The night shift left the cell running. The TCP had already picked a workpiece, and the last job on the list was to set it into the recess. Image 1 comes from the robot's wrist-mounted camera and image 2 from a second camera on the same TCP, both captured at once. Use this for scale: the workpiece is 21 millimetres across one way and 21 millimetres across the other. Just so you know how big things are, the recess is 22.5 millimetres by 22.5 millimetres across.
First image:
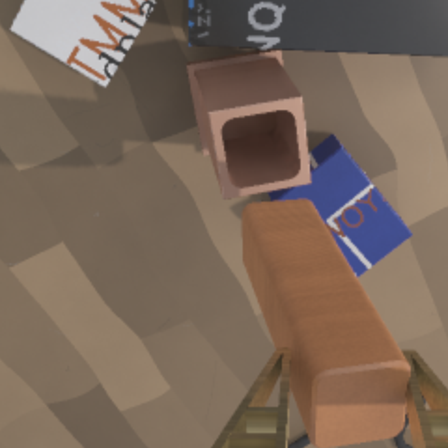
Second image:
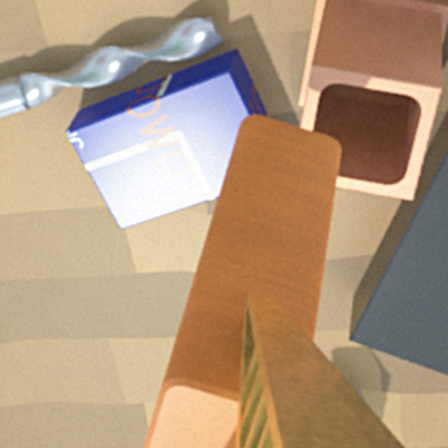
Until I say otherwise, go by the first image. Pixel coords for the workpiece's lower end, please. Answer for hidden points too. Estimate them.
(277, 232)

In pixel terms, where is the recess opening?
(262, 149)

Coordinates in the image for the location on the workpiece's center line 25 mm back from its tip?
(297, 275)

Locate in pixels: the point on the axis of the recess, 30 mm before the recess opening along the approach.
(280, 190)

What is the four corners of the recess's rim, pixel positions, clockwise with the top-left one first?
(219, 120), (294, 107), (302, 177), (231, 190)

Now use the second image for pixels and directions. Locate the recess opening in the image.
(363, 135)

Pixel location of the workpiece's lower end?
(280, 167)

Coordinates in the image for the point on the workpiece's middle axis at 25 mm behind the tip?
(265, 235)

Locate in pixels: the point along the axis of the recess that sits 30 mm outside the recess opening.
(355, 204)

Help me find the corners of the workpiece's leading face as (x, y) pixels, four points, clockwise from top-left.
(247, 113), (340, 141), (311, 218), (223, 192)

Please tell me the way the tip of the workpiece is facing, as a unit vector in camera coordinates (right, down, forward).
[0.17, -0.62, 0.77]

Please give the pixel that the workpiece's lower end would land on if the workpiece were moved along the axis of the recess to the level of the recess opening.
(292, 116)

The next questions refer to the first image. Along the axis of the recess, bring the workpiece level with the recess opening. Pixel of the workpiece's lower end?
(263, 198)

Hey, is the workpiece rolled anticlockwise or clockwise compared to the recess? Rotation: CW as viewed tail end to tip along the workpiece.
Clockwise

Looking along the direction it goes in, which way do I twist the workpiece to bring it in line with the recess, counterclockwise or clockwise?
Twist it 7.8° counterclockwise.

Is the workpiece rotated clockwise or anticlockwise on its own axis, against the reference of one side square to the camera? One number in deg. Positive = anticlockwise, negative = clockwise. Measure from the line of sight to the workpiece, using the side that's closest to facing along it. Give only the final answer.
-23.3

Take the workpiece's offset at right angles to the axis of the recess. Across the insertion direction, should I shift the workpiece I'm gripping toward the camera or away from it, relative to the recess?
I should shift it toward the camera.

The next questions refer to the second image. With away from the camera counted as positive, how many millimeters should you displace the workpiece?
2.0 mm
